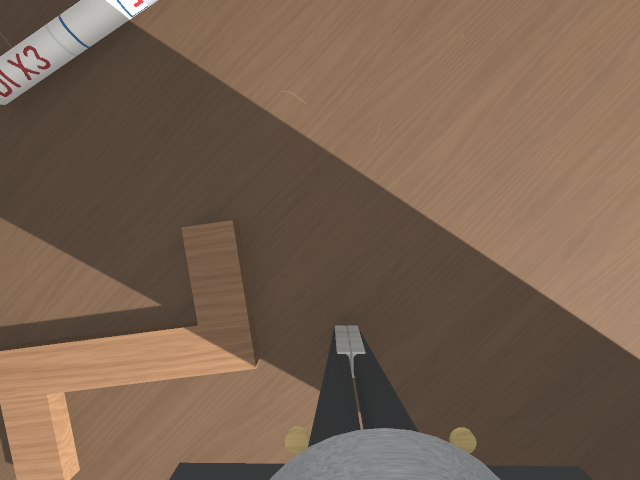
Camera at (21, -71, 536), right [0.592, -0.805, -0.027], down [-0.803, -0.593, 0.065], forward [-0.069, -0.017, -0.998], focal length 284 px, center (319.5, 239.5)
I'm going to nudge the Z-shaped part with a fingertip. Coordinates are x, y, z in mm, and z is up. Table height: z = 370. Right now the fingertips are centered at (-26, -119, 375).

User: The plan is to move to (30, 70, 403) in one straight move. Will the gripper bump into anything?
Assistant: No.

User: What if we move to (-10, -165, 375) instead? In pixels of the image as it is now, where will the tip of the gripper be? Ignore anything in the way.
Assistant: (426, 359)
